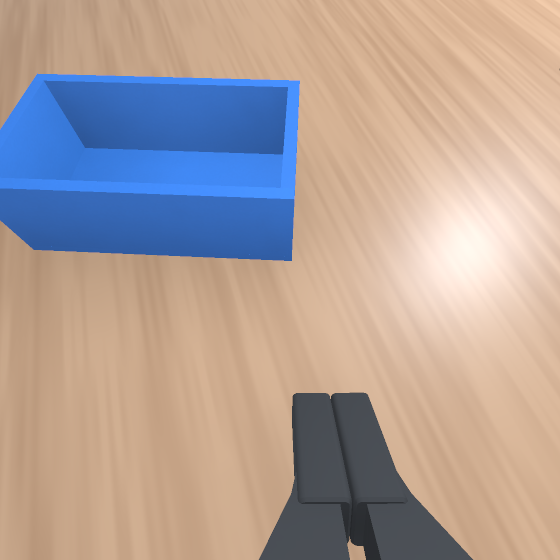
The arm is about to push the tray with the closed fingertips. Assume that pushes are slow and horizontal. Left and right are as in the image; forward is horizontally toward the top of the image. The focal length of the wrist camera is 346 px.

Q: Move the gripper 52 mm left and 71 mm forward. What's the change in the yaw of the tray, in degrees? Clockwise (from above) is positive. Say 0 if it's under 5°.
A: 0
